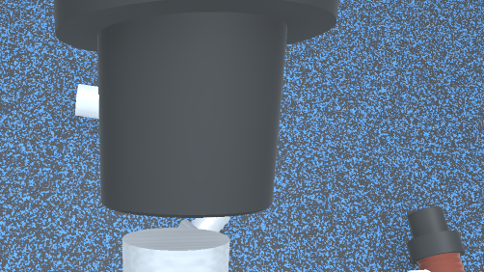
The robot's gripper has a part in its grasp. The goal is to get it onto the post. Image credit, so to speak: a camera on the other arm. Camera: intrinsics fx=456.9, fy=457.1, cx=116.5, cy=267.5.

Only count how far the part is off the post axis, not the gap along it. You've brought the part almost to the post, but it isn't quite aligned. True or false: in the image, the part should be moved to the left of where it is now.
True
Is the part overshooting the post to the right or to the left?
right
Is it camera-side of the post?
Yes.
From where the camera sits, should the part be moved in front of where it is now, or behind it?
behind
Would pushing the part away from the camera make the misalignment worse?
No
